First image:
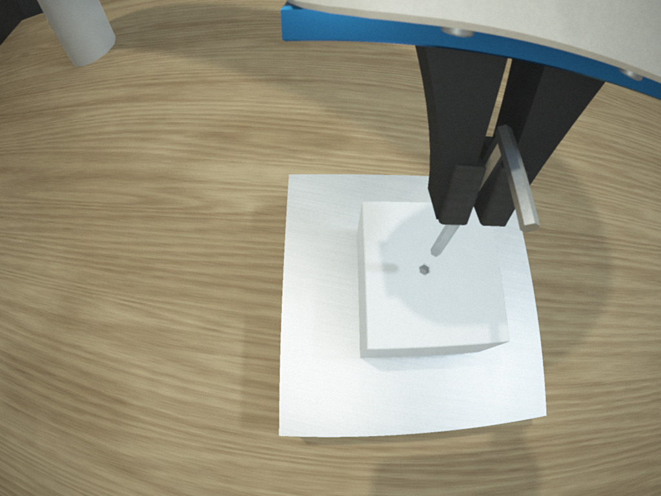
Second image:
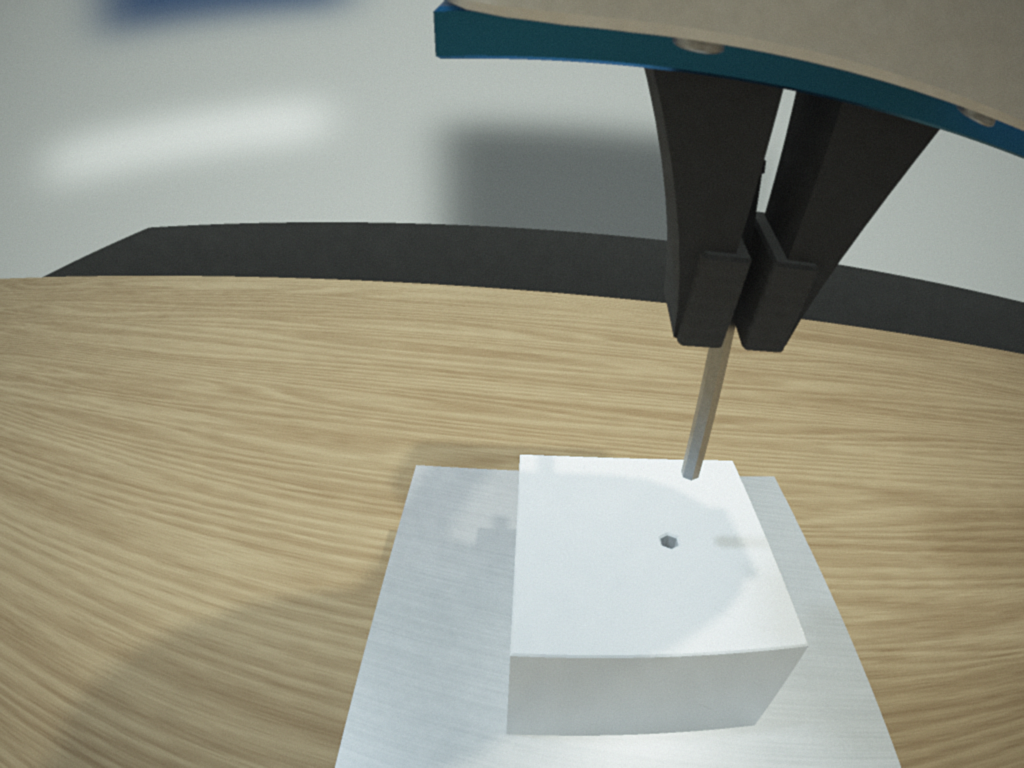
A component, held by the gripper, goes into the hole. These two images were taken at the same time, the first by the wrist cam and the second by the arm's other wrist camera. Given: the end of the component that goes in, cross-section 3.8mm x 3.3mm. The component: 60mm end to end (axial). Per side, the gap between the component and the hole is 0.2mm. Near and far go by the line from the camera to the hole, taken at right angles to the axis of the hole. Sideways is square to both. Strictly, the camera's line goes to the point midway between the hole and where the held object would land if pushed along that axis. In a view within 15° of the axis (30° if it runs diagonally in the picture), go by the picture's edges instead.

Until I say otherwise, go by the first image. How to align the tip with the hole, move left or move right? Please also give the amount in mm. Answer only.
0.5 mm right
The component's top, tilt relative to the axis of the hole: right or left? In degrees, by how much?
0 deg
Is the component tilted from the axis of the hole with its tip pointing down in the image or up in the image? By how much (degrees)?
1 deg down
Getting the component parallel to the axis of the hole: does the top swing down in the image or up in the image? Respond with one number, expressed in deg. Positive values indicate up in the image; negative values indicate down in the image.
-1
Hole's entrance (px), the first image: [424, 269]
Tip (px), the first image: [435, 252]
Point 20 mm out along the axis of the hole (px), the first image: [438, 248]
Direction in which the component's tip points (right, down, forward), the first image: [0.00, 0.40, 0.91]
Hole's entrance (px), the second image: [669, 540]
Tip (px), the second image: [689, 475]
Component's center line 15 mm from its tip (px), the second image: [706, 409]
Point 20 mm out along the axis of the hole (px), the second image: [689, 464]
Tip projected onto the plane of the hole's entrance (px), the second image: [672, 540]
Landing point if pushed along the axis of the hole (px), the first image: [423, 269]
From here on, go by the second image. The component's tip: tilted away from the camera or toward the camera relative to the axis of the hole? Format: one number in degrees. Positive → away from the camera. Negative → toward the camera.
+1
